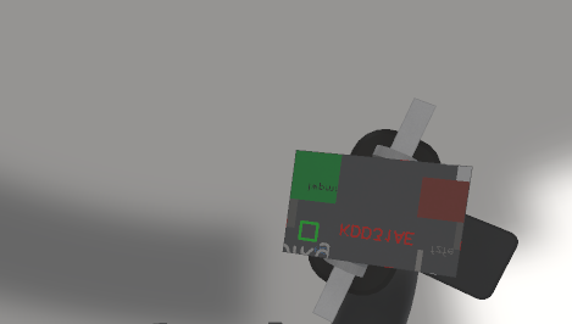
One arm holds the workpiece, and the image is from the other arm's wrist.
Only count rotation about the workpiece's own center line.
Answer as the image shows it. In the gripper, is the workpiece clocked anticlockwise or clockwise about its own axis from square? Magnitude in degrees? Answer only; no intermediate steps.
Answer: 17 degrees anticlockwise
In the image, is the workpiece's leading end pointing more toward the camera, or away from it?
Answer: Toward
